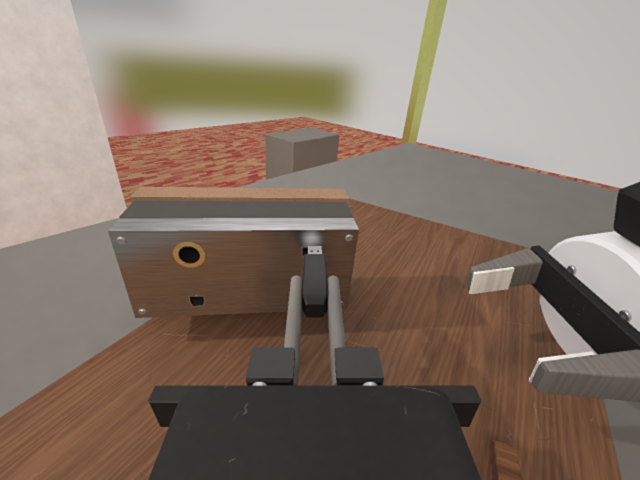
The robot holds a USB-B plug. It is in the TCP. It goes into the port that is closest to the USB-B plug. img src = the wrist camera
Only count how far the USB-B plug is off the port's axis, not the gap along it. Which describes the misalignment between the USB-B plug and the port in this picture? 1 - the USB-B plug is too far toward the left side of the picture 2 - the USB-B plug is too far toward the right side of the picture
2
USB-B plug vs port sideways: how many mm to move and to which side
3.5 mm, left
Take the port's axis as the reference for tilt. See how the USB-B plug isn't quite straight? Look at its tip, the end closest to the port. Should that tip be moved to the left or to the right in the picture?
Left
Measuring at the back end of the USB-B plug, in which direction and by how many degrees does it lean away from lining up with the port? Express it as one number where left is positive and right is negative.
+7°
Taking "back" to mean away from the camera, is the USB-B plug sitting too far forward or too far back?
too far forward
